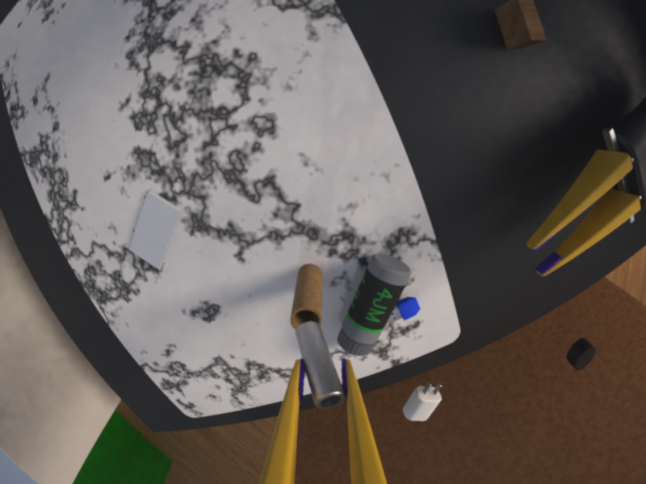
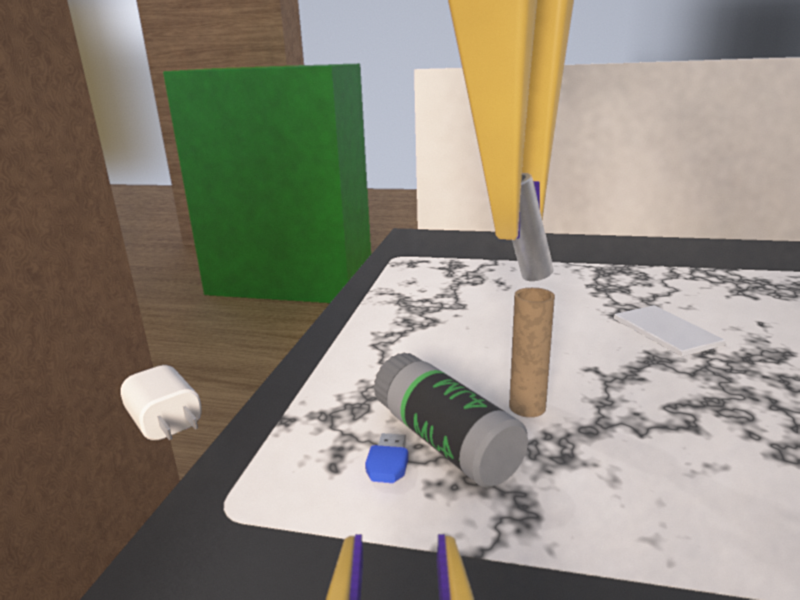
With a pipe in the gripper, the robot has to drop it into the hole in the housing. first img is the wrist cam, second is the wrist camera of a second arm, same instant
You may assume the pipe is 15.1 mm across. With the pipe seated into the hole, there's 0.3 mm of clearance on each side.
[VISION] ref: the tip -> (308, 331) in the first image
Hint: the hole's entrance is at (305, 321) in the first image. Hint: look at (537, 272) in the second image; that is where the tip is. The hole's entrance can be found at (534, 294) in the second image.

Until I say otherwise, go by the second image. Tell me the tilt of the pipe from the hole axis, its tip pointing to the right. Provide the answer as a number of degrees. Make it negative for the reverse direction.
15
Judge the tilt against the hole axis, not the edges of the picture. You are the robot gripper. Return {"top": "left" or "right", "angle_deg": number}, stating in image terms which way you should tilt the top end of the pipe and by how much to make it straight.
{"top": "right", "angle_deg": 15}
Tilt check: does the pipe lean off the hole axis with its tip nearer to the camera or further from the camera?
Further
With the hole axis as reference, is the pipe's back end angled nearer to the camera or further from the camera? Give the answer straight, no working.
Nearer
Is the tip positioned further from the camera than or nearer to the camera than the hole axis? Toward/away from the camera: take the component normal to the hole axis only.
Nearer
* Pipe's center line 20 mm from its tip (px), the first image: (316, 357)
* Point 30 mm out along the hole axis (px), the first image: (303, 353)
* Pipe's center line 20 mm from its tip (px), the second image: (528, 235)
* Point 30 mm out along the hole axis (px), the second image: (538, 235)
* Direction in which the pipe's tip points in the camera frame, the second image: [0.32, 0.83, 0.46]
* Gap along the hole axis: 12.3 mm
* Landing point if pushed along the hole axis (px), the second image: (536, 296)
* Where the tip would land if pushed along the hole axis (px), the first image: (309, 318)
